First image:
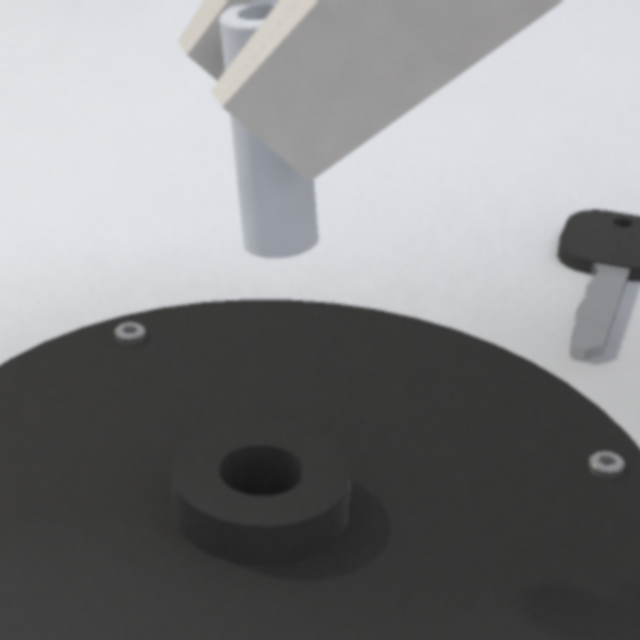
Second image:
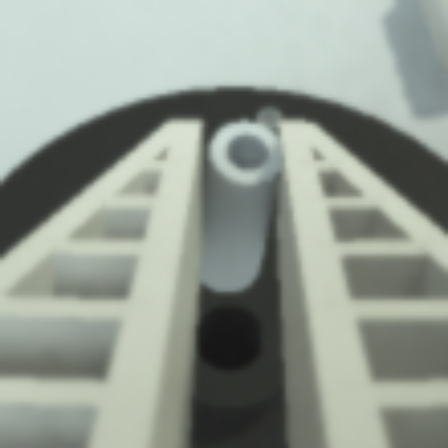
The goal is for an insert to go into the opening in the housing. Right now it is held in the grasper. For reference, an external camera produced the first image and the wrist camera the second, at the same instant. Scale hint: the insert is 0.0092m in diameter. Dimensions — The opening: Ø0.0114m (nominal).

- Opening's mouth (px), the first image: [261, 470]
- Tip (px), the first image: [281, 241]
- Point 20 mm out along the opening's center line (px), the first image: [264, 343]
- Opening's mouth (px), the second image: [229, 337]
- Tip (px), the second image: [226, 262]
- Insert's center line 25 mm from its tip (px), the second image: [244, 168]
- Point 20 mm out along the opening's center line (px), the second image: [231, 293]
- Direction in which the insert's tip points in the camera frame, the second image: [-0.09, 0.68, 0.73]
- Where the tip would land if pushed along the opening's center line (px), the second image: [223, 345]
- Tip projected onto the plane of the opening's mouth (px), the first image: [272, 472]
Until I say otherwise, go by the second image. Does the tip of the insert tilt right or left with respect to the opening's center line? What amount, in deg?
Left, 4 deg
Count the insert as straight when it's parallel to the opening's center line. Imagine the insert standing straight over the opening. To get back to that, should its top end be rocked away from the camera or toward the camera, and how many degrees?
Toward the camera, 5 degrees.
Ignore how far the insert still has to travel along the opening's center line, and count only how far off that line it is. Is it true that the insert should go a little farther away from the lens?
Yes
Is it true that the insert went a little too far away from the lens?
No
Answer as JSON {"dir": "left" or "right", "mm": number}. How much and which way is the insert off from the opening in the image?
{"dir": "left", "mm": 0.9}
